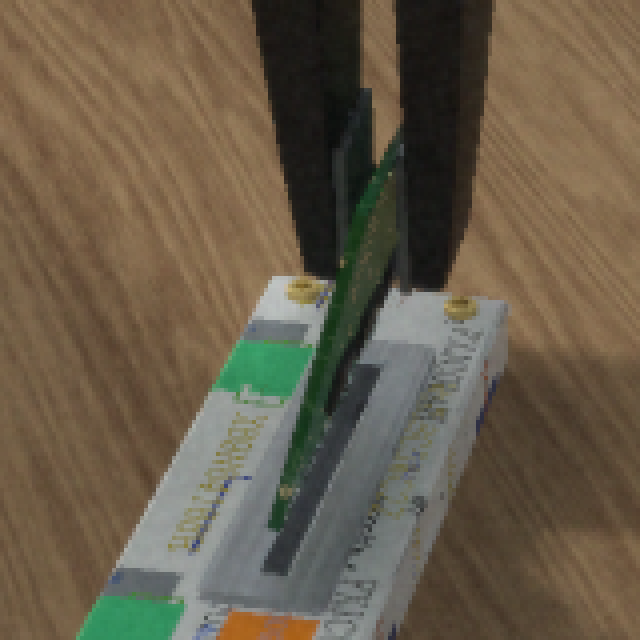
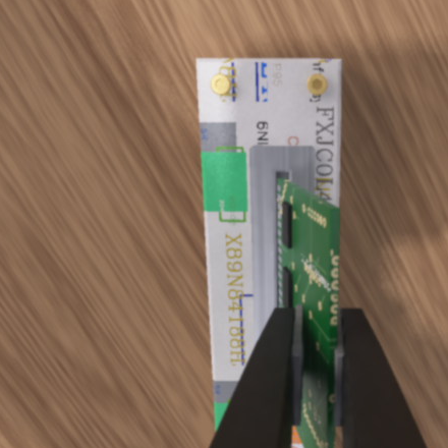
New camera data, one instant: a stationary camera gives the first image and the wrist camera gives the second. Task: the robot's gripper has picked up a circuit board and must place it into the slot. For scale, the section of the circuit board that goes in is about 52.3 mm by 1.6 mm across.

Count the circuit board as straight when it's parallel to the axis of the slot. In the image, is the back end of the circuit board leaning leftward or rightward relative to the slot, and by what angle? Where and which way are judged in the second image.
Rightward, 15°
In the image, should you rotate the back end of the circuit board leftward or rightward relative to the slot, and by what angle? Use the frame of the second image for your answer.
Leftward, 15°
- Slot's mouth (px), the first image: (324, 460)
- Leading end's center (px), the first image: (323, 424)
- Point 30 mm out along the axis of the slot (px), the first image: (320, 235)
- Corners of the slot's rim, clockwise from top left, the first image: (359, 359), (384, 361), (285, 573), (258, 569)
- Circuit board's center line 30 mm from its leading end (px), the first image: (384, 211)
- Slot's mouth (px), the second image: (283, 283)
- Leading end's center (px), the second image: (281, 289)
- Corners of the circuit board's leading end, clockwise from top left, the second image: (277, 180), (284, 180), (286, 386), (279, 387)
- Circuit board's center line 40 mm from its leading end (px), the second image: (328, 360)
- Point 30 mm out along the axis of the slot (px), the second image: (273, 328)
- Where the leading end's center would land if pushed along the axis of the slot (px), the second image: (283, 283)
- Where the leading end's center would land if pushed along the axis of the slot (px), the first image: (324, 460)
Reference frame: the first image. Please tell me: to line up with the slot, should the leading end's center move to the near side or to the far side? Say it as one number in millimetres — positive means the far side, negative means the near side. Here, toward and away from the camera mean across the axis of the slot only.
0.0
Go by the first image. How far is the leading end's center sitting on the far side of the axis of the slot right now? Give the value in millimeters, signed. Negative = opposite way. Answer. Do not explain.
0.0
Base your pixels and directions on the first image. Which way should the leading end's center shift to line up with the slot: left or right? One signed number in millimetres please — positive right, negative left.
0.0
